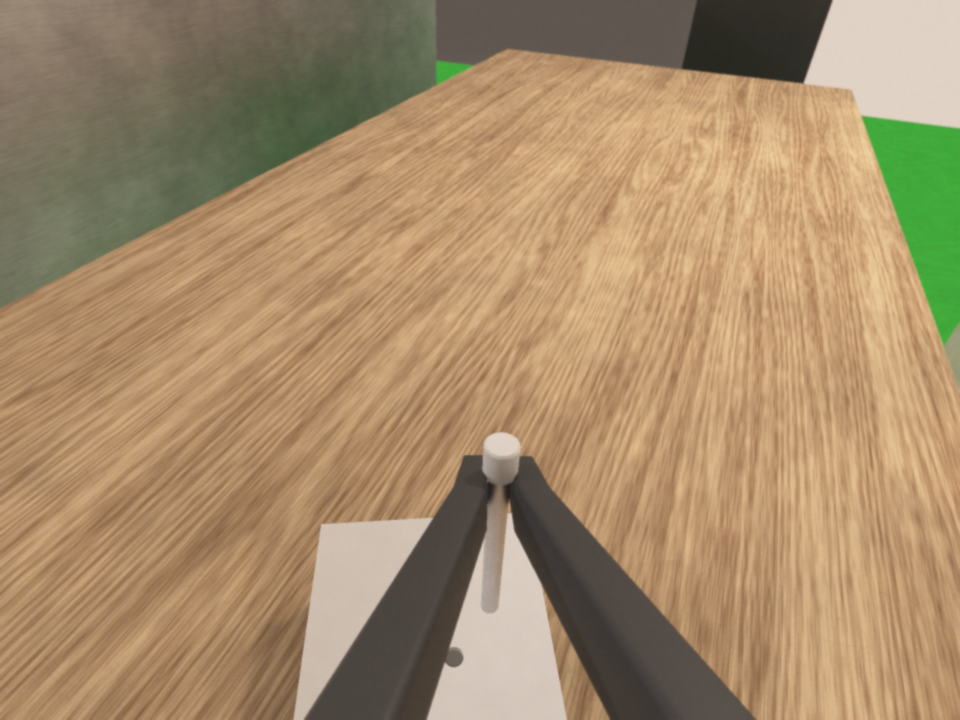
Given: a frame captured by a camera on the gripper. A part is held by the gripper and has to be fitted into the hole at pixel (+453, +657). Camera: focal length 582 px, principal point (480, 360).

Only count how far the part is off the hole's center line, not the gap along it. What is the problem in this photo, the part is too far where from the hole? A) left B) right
B

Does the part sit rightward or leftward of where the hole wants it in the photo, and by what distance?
Rightward, 10.0 mm

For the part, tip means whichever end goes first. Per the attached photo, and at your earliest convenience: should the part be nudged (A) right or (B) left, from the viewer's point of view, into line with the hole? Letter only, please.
B

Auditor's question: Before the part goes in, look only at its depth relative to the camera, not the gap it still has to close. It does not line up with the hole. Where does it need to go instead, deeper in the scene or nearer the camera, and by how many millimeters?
Nearer the camera, 1.8 mm
